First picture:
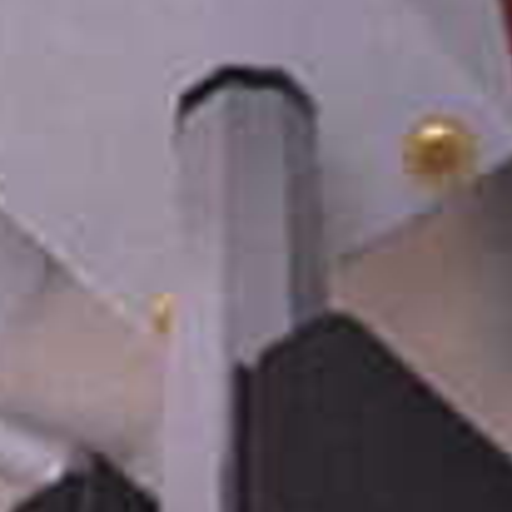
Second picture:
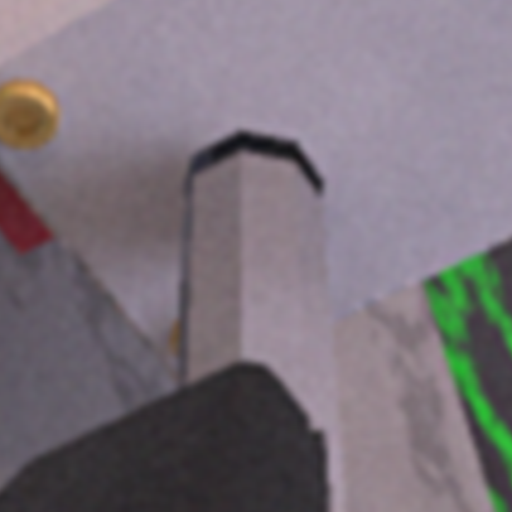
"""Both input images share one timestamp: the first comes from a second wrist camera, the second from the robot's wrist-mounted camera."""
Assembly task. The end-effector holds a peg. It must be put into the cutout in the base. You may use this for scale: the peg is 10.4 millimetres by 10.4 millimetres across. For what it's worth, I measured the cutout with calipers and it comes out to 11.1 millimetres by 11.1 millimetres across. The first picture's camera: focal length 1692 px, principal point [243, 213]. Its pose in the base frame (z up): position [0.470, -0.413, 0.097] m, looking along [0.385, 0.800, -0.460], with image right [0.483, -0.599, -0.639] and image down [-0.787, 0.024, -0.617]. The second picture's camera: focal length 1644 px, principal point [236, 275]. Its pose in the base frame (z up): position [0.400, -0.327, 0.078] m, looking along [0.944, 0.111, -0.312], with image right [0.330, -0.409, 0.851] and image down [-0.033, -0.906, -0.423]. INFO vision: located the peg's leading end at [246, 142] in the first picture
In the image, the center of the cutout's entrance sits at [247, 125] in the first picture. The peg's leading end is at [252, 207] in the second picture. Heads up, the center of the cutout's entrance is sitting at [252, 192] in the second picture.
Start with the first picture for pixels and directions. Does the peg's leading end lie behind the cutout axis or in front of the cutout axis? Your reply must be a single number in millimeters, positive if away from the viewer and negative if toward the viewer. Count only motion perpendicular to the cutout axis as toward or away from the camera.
0
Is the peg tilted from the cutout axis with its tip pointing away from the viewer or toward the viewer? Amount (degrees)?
0°
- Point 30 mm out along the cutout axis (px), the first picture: [245, 386]
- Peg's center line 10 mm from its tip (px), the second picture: [253, 282]
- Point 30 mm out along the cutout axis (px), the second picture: [253, 440]
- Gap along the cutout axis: 2 mm
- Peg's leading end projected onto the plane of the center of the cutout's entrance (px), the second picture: [251, 191]
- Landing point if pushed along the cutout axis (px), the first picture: [246, 125]
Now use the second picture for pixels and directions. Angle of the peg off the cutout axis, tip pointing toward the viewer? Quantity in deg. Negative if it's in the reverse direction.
0
